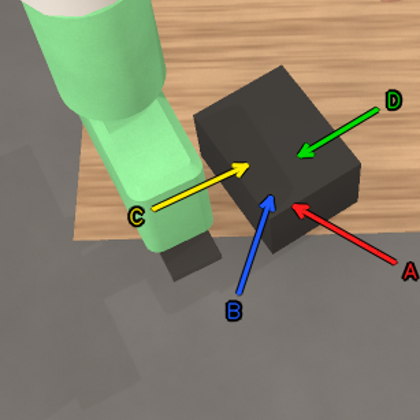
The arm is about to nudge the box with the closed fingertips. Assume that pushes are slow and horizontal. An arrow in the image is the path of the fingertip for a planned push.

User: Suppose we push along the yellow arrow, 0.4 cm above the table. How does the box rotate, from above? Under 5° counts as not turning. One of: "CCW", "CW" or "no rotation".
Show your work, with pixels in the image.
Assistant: The push goes from (153, 209) to (246, 165).
In the image, it goes mostly right.
The center of mass is at (277, 159). Projected to the push's height, it's at (278, 174).
The push's line passes above the center of mass.
Pushing right, above the center of mass, turns it clockwise.
Answer: CW
